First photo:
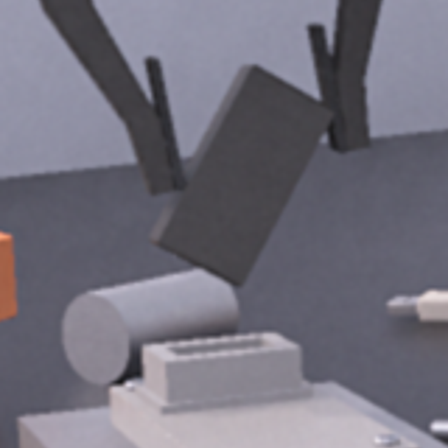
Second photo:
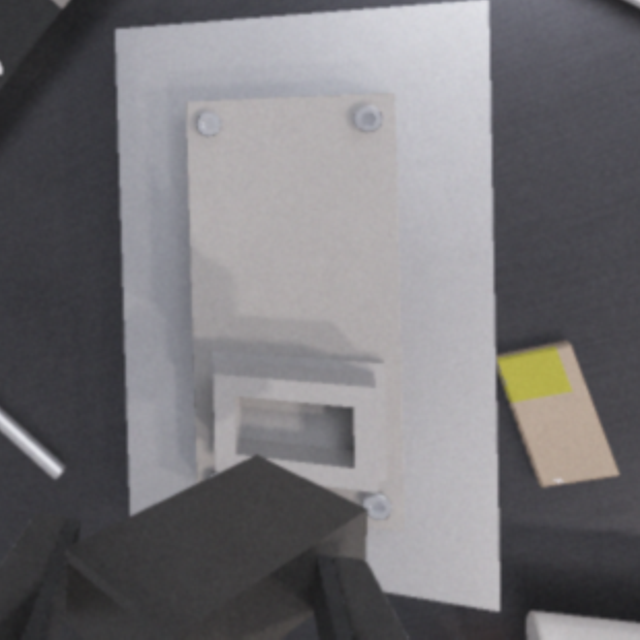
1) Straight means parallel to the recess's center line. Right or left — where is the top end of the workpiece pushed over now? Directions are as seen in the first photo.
It is pushed over to the right.

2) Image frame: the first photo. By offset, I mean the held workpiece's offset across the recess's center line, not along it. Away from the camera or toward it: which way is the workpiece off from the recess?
away

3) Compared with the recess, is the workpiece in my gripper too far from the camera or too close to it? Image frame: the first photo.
It's too far from the camera.

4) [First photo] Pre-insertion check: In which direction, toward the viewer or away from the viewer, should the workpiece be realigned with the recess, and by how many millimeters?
Toward the viewer, 4.9 mm

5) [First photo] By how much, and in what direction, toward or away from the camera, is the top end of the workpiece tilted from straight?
10° away from the camera

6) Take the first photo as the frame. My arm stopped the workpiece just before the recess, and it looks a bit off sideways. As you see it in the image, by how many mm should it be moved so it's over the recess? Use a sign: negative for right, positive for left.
-5.6 mm

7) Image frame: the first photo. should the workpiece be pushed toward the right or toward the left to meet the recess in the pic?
toward the right
